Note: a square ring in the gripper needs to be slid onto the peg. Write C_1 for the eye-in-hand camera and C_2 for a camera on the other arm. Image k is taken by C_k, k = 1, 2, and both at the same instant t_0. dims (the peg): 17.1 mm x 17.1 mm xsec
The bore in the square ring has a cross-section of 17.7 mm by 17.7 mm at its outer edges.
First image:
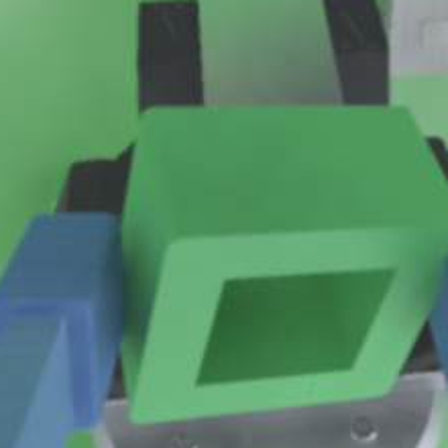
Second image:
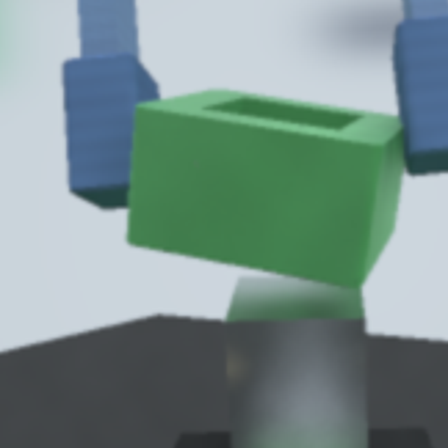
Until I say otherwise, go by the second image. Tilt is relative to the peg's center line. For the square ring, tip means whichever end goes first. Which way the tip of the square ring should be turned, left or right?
It should be turned to the right.
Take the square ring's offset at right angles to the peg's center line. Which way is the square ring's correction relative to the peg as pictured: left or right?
Right
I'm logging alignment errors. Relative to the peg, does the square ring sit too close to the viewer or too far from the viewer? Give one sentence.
It sits too far from the viewer.
